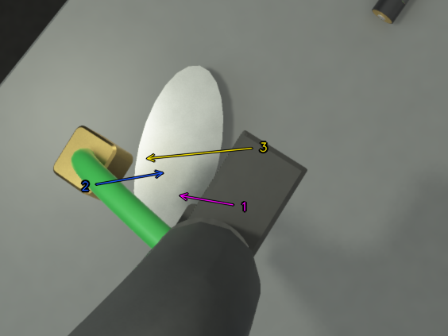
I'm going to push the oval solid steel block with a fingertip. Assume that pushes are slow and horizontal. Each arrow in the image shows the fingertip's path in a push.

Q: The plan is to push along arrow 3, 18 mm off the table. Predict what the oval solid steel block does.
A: It slides along with almost no turn.
